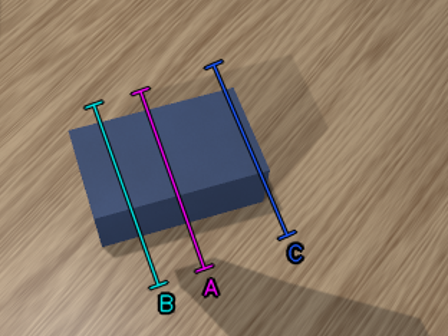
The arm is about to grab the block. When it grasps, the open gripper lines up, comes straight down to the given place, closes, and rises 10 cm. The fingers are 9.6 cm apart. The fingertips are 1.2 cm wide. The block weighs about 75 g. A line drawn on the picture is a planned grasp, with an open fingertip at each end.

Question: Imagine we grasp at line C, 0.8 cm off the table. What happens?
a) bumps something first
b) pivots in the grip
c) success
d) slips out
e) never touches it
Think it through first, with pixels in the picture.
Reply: Open fingertips: (213, 64) and (287, 235)
Way in: clear.
The fingers overlap it by 1.7 cm from their tips.
Width at the pads: 4.4 cm
Once gripped, the pads press on it head-on.
Weight: about 75 g
Center of mass: (168, 167), 3.6 cm horizontally from the middle of where it's gripped
The pads can hold that.
Answer: c
